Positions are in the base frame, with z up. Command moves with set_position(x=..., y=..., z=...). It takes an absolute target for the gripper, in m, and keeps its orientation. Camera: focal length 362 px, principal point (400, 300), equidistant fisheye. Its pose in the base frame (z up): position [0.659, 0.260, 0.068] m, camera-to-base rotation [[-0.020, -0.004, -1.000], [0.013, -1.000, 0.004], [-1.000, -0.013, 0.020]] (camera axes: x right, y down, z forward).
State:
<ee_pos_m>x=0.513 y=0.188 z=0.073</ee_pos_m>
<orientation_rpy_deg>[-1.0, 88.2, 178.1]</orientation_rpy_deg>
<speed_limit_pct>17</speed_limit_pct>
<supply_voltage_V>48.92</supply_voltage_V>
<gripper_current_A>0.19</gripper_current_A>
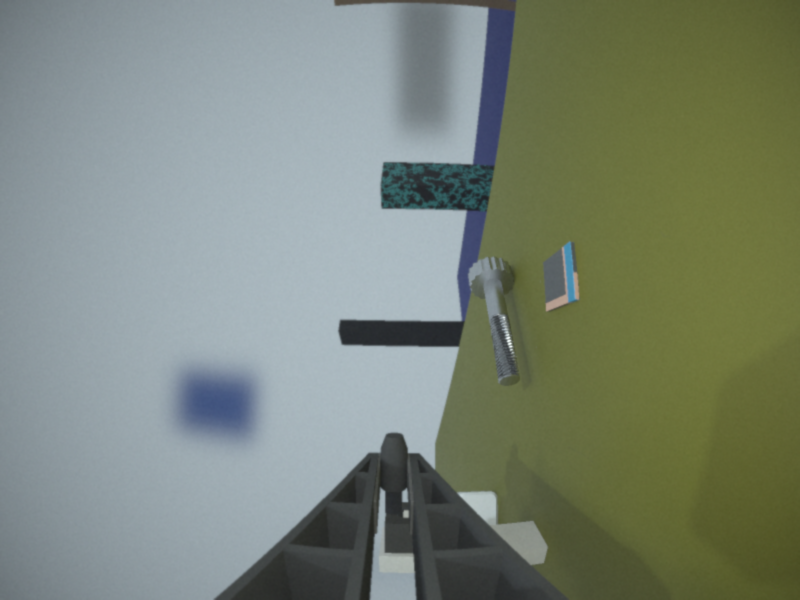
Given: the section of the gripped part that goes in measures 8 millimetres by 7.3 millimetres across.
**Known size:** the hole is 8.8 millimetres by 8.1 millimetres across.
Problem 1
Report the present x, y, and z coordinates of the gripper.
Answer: x=0.513 y=0.188 z=0.073
